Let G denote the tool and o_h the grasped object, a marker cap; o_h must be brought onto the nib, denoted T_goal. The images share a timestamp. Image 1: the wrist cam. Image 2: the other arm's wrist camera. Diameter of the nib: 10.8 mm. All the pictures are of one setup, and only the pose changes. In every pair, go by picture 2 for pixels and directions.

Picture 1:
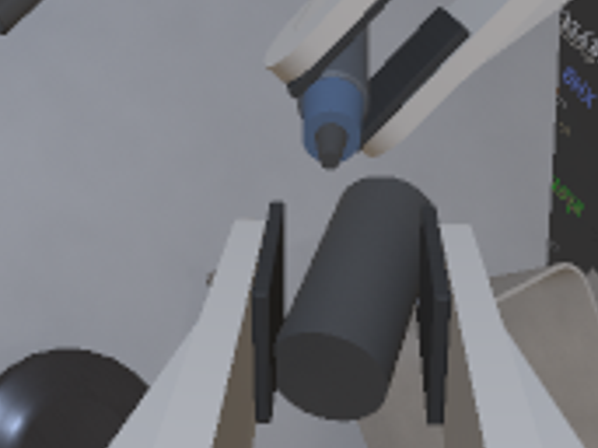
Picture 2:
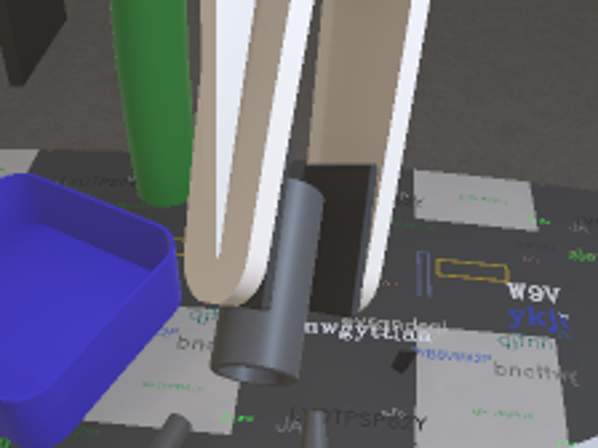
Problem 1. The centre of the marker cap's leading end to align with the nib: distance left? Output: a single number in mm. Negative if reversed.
-11.2

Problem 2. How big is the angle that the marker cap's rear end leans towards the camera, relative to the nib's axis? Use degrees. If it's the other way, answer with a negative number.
-13

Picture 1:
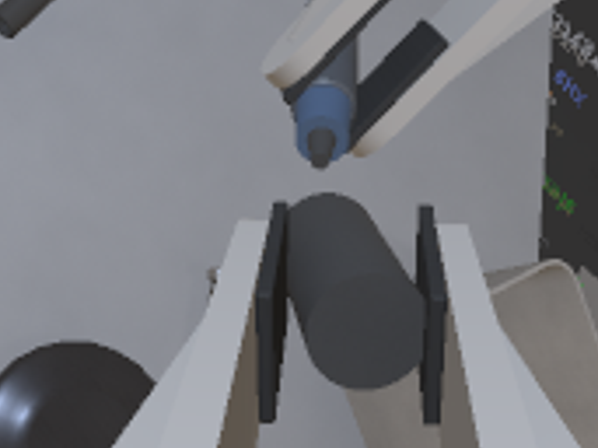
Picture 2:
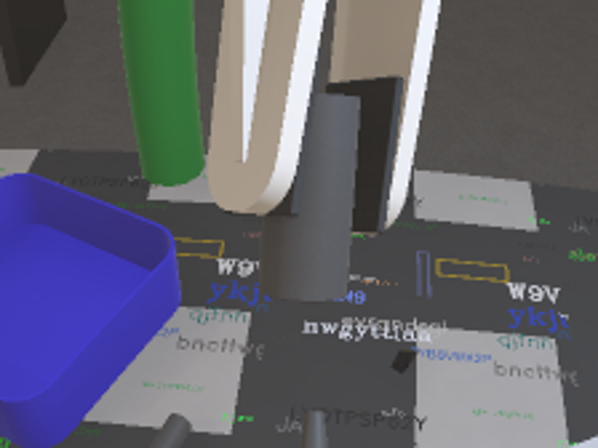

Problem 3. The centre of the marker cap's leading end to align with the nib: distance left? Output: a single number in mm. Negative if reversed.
-2.8

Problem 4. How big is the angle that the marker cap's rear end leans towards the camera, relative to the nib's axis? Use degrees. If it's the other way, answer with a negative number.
18

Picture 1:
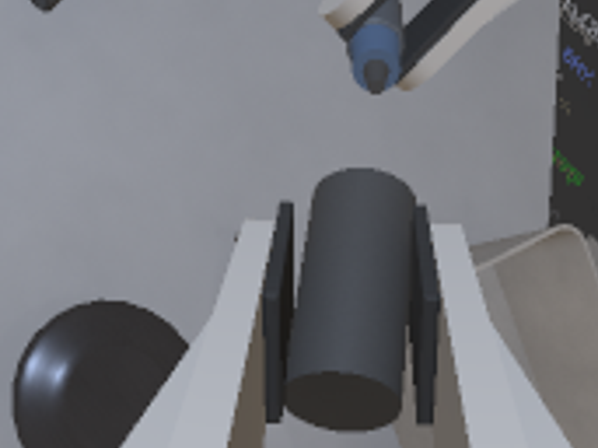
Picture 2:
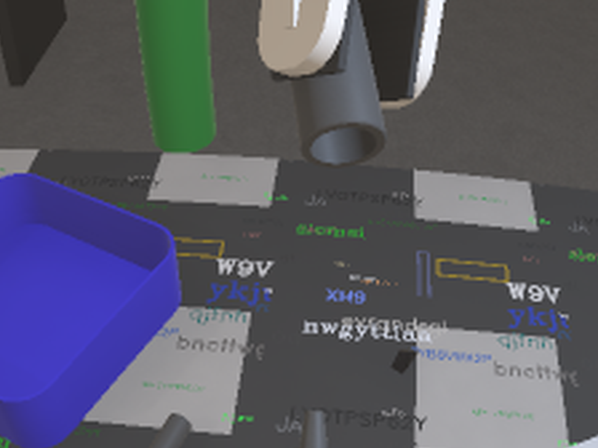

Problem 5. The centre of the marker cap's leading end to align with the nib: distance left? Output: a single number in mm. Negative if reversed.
4.2

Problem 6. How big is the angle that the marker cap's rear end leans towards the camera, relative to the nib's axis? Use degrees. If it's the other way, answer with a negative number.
-16

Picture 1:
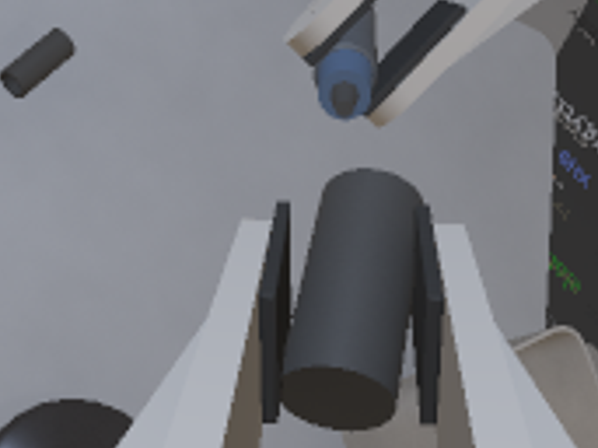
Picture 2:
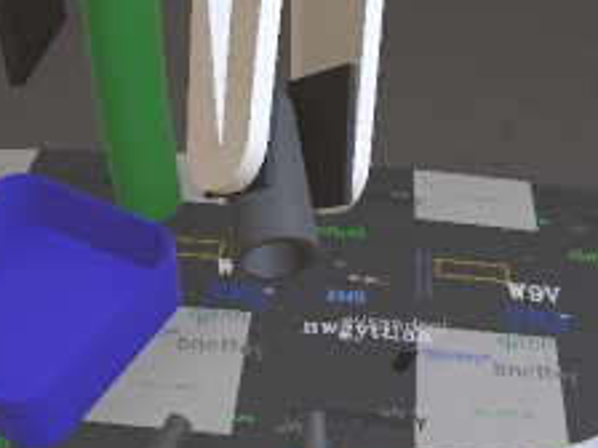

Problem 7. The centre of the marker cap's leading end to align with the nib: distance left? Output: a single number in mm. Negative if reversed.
-7.7

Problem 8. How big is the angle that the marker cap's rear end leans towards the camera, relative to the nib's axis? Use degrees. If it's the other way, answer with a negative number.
-23
